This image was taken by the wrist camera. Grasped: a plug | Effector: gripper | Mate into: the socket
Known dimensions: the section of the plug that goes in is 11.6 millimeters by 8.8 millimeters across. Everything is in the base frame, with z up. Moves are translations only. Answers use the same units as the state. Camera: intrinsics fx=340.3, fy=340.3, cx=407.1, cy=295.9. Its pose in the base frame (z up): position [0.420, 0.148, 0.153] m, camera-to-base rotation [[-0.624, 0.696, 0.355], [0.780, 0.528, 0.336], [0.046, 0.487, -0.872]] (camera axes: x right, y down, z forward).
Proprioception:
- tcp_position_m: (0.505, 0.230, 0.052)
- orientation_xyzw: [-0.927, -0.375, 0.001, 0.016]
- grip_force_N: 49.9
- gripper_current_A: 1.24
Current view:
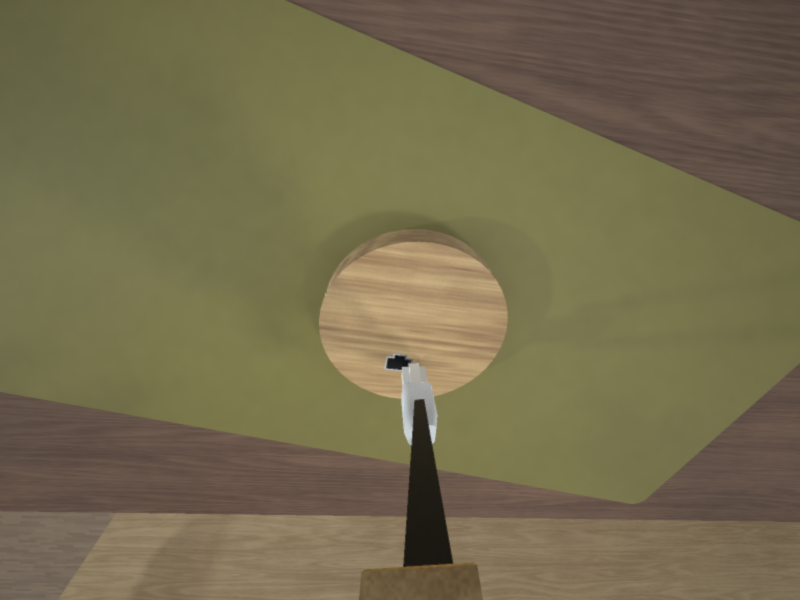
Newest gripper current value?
1.24 A
